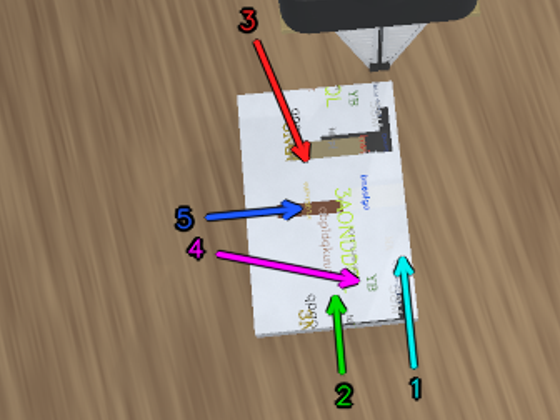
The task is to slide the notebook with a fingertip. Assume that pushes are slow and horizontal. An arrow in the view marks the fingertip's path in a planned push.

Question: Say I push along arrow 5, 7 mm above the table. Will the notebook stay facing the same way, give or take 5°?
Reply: Yes.
